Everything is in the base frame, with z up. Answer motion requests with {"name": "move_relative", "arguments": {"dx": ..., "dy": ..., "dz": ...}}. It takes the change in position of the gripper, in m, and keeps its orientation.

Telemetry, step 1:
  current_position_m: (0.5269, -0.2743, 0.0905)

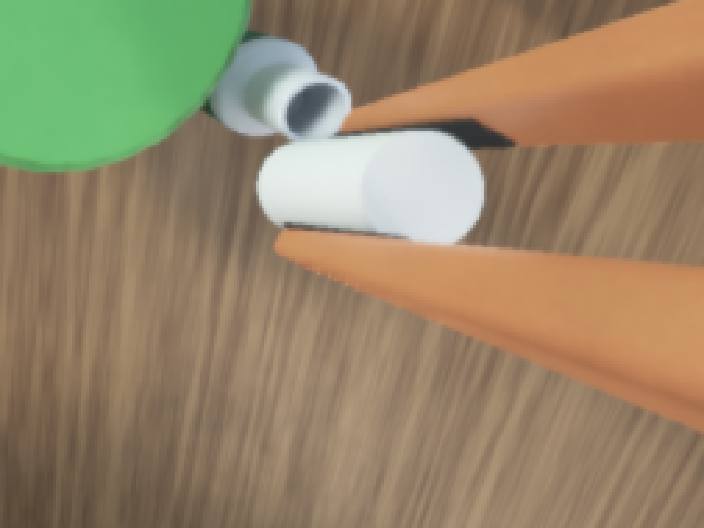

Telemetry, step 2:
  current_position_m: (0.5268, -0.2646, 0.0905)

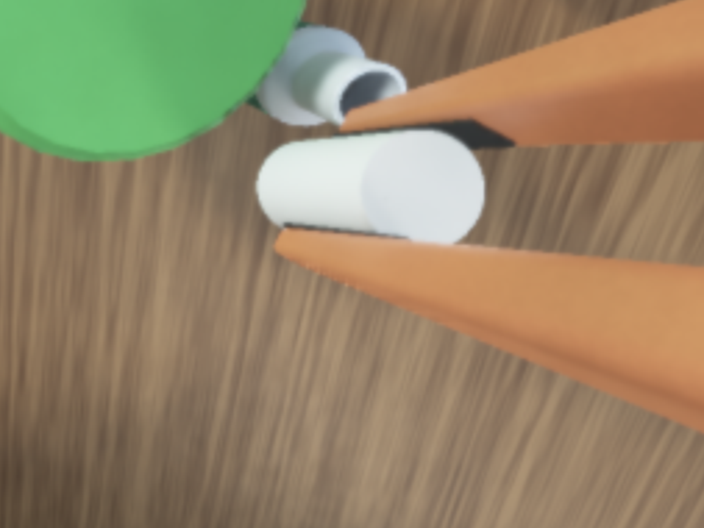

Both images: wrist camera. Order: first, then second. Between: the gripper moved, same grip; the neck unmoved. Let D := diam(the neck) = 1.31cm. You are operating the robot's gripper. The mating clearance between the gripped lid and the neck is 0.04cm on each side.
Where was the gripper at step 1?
(0.5269, -0.2743, 0.0905)
